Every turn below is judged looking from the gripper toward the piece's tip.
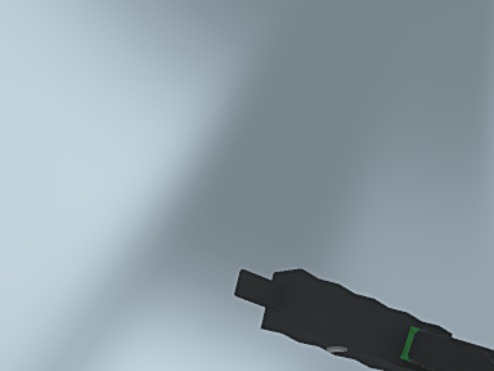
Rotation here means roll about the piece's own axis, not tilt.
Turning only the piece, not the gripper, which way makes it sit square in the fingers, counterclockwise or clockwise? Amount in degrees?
15° counterclockwise
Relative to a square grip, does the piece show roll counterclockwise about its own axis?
no
